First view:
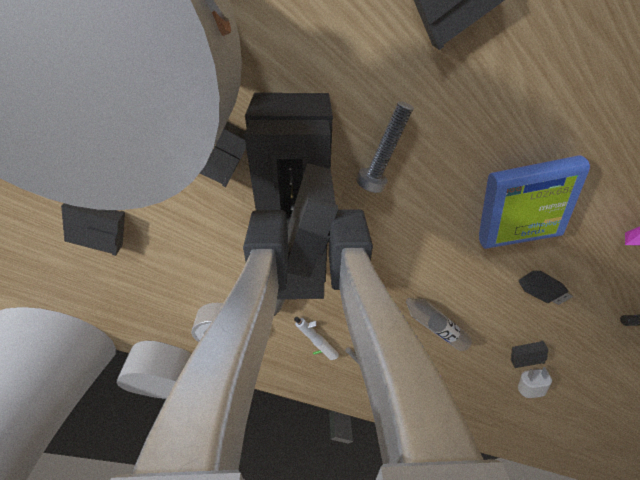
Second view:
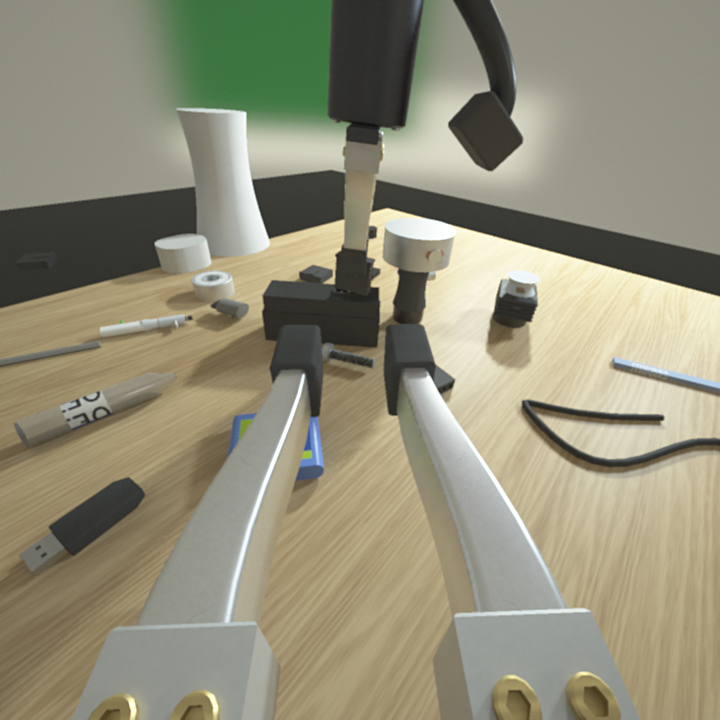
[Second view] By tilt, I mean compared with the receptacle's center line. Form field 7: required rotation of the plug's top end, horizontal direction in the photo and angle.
Left, 3°
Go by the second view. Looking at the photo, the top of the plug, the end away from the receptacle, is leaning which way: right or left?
right
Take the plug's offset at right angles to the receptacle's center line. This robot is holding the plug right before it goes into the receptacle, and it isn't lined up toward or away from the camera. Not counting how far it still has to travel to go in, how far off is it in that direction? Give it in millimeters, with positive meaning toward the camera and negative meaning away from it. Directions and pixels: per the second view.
+6.5 mm
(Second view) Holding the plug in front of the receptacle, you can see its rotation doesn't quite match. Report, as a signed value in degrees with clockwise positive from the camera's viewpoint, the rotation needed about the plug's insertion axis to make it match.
-17 degrees
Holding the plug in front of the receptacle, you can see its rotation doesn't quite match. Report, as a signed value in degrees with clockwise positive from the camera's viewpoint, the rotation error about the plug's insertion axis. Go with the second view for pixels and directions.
+17 degrees
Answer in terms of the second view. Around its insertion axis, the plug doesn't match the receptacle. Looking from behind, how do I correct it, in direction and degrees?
Counter-clockwise by 17°
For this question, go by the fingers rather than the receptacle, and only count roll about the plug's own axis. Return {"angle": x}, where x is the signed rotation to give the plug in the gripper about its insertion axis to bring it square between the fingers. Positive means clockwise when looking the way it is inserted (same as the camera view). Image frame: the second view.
{"angle": -17}
